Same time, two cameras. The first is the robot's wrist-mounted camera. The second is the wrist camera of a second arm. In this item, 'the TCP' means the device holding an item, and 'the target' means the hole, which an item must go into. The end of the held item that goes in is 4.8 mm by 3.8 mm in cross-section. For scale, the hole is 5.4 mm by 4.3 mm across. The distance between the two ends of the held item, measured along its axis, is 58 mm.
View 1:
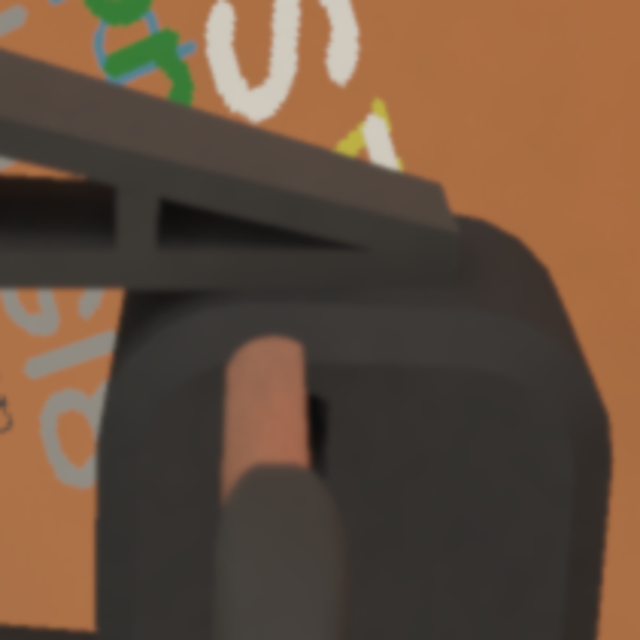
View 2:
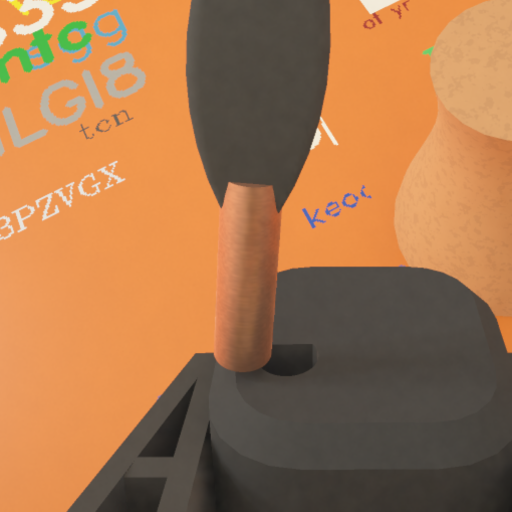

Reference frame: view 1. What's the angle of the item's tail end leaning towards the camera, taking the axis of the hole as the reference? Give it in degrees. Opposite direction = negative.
-5
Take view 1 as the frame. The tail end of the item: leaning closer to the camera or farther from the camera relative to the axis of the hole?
farther
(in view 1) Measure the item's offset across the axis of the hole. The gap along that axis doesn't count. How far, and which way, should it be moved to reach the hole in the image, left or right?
1 mm right
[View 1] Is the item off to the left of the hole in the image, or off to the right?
It's off to the left.
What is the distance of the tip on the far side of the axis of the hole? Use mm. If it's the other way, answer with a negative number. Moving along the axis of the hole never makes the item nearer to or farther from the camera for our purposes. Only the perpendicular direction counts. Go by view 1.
-4
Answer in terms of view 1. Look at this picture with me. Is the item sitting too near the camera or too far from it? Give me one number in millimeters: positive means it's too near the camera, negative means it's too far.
+4 mm
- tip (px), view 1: (273, 378)
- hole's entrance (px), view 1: (295, 439)
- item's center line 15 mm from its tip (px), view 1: (276, 516)
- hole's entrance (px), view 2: (287, 356)
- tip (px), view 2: (242, 354)
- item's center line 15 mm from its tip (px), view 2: (251, 194)
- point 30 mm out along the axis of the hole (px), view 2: (278, 12)
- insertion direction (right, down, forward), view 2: [0.00, 0.92, 0.39]
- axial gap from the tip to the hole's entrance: 1 mm
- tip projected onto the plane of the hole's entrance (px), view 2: (243, 365)
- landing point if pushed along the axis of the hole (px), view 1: (273, 371)
